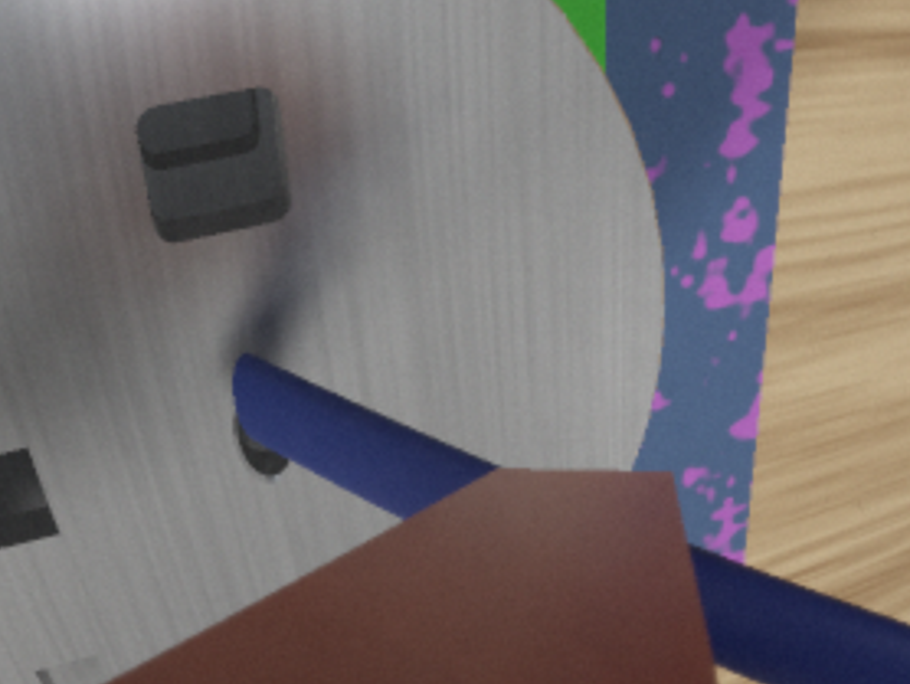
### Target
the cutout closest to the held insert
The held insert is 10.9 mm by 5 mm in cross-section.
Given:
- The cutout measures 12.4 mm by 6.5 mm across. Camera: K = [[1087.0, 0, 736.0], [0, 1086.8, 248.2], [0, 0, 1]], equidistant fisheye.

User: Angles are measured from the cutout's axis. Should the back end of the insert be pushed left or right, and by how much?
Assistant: Left, 28°
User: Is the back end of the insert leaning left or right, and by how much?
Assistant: Right, 28°
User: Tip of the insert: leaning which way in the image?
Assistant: Left
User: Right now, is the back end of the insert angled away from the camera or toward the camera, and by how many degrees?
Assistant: Toward the camera, 2 degrees
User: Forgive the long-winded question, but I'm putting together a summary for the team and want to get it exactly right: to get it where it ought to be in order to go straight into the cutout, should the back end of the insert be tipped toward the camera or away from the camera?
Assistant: Away
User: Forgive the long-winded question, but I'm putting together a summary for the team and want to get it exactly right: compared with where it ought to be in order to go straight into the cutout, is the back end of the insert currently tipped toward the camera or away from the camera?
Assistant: Toward
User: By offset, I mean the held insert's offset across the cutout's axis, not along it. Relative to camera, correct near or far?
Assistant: Far
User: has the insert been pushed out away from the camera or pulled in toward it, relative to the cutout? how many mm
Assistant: pulled in toward the camera, 7.3 mm
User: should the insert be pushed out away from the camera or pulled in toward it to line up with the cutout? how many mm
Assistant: pushed out away from the camera, 7.3 mm
